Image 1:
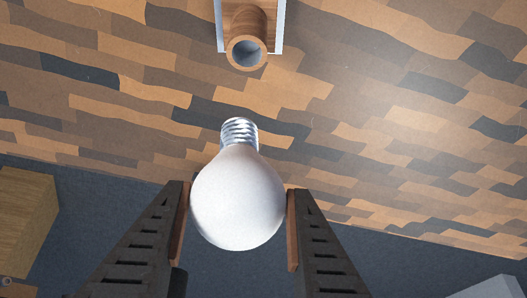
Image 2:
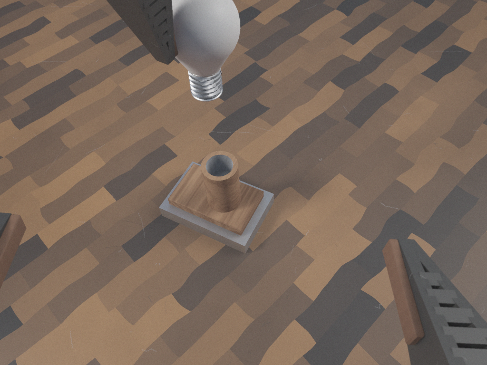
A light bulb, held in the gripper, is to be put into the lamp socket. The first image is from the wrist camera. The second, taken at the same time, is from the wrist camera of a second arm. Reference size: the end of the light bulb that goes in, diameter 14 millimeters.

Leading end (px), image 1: [239, 129]
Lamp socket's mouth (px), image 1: [246, 54]
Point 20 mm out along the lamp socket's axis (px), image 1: [244, 78]
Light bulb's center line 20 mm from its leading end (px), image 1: [238, 171]
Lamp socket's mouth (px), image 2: [219, 165]
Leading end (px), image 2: [206, 91]
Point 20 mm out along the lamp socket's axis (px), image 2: [215, 141]
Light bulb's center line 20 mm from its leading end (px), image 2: [202, 52]
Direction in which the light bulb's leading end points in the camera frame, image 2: [0.01, 0.61, 0.79]
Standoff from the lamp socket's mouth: 53 mm
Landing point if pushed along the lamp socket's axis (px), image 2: [217, 165]
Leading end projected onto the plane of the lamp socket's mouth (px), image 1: [245, 52]
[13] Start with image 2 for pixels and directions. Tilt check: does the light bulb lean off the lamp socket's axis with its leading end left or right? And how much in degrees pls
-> 2° left
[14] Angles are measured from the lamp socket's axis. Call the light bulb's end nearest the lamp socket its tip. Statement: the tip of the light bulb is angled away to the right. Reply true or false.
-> false
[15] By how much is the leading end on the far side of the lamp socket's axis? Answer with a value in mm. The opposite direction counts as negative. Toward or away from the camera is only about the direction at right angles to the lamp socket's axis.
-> 0
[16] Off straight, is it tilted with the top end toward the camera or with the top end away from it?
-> Top away
